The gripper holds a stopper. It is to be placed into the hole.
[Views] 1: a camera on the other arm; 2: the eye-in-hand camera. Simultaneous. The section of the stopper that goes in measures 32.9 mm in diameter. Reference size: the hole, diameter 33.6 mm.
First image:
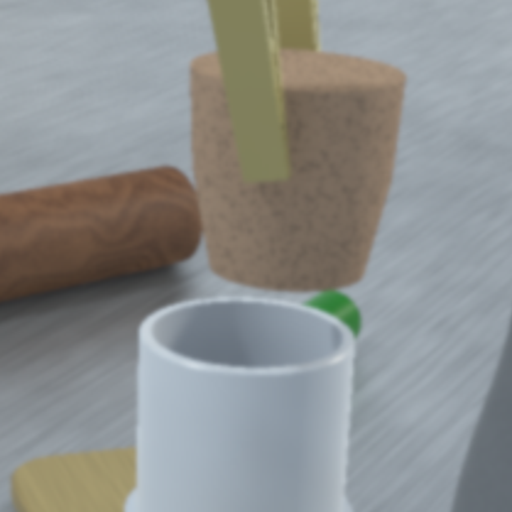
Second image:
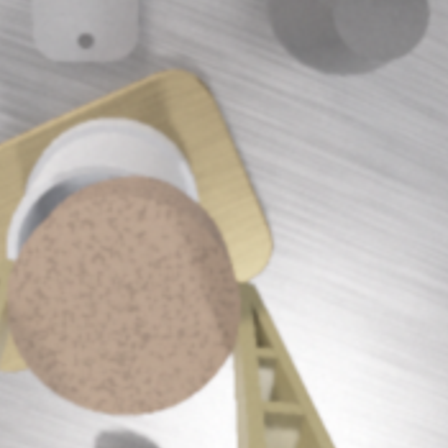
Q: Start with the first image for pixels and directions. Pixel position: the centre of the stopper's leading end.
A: [286, 268]

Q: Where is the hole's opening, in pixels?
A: [247, 332]

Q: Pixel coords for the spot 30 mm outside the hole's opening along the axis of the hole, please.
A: [254, 165]

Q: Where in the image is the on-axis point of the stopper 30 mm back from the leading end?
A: [297, 89]

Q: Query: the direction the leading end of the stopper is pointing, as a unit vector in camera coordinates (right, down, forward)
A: [-0.06, 0.93, 0.37]

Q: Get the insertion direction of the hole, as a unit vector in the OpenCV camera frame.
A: [-0.06, 0.92, 0.39]

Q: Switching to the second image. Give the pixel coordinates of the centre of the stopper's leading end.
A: [138, 245]

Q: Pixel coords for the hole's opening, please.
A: [98, 254]

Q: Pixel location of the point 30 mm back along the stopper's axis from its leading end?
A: [124, 303]

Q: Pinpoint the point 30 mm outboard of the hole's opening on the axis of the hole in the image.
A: [84, 308]

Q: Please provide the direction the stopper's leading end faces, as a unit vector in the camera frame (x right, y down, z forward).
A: [0.13, -0.37, 0.92]

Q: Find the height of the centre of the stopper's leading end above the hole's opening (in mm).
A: 15.1 mm

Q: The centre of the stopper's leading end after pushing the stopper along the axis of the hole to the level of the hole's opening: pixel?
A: [141, 222]

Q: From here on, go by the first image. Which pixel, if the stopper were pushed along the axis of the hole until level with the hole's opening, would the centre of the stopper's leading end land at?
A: [282, 353]

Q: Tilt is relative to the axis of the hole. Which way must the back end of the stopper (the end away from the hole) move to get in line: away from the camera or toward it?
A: Toward it

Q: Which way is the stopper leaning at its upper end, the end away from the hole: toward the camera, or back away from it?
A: Back away from it

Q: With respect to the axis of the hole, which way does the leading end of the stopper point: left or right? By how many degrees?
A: 0°

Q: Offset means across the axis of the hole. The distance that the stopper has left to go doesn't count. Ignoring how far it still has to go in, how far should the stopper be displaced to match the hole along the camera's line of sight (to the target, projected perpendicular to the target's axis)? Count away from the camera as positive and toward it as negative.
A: +9.0 mm

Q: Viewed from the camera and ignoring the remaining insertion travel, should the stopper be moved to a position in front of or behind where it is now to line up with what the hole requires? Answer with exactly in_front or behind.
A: behind
